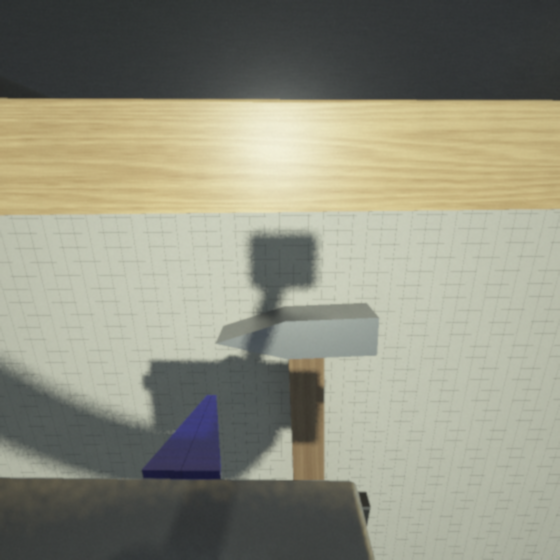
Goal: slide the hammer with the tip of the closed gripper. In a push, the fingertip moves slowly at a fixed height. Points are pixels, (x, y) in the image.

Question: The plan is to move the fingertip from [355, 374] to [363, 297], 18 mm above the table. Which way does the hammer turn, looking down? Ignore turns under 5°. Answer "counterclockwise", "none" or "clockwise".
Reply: counterclockwise
